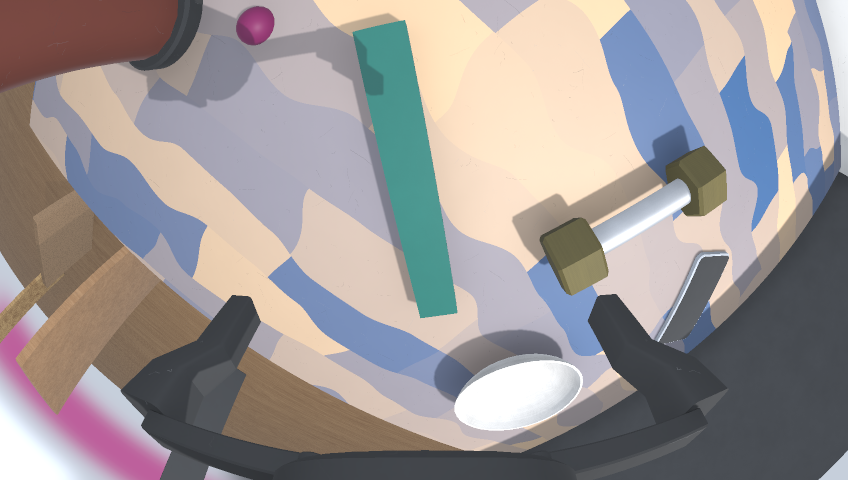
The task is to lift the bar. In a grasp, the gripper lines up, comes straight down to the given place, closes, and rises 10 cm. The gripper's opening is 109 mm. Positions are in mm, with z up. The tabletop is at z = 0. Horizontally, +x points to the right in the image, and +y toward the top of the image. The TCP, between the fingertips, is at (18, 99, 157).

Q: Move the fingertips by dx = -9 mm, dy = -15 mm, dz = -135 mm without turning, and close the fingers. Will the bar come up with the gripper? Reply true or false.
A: false
